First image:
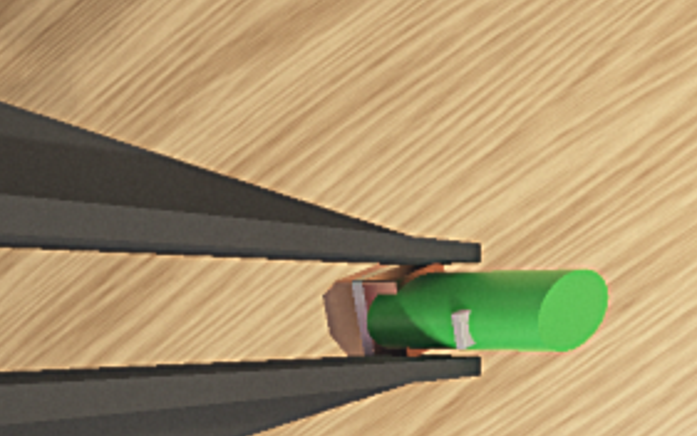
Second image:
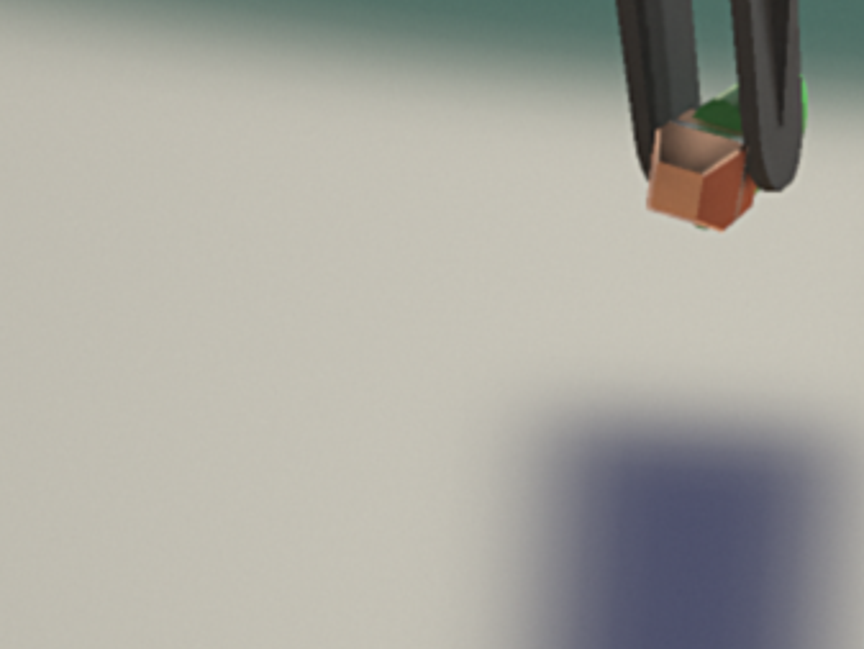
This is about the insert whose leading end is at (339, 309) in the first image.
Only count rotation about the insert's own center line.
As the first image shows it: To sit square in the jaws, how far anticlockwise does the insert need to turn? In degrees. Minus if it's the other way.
-15.3
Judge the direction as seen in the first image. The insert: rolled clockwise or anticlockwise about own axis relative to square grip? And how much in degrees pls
15.3° anticlockwise
